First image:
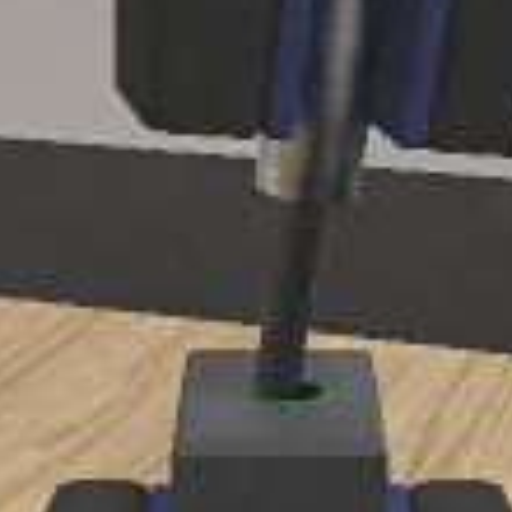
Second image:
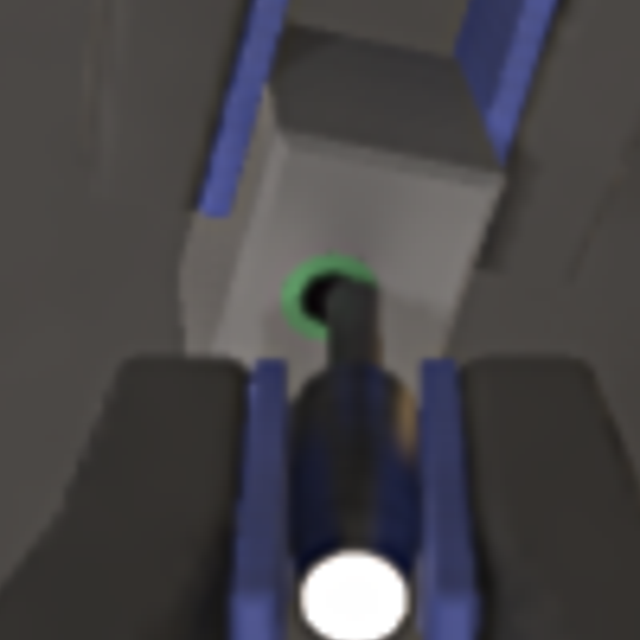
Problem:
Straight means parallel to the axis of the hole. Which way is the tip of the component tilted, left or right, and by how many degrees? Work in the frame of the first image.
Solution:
Left, 8.1 degrees
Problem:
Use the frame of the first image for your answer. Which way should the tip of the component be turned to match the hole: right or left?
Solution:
Right
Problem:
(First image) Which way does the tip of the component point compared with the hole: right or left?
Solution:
Left
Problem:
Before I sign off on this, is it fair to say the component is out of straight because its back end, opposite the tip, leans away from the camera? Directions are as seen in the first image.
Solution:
No
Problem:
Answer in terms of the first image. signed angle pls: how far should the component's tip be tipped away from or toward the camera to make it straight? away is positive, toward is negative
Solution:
-1.8°
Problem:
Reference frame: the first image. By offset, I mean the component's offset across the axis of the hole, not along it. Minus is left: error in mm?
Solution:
-2 mm
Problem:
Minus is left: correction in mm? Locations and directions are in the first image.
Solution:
2 mm
